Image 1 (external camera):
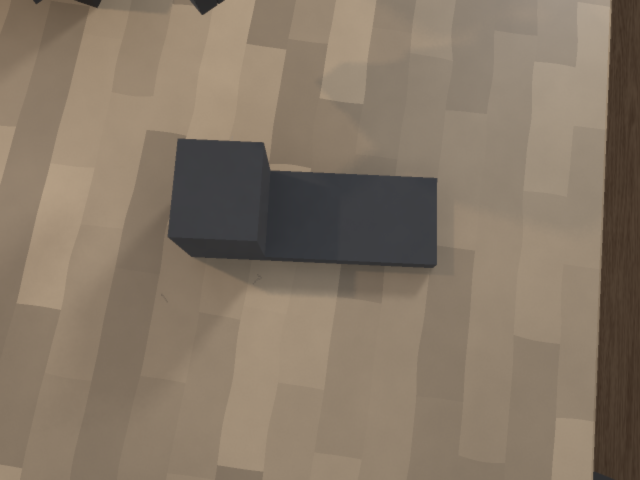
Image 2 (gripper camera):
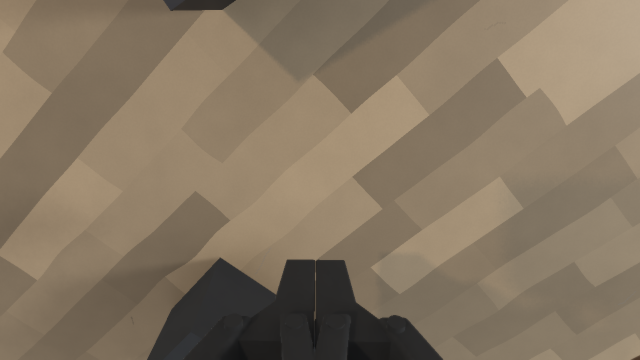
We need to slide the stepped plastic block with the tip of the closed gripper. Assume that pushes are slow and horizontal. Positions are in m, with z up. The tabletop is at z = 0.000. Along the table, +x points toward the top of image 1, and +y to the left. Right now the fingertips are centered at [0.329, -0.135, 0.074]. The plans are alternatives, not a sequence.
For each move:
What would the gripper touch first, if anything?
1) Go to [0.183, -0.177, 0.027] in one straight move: The stepped plastic block
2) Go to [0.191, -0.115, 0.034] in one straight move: The stepped plastic block
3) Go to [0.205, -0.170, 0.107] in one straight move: Nothing
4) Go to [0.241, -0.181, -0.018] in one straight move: The stepped plastic block
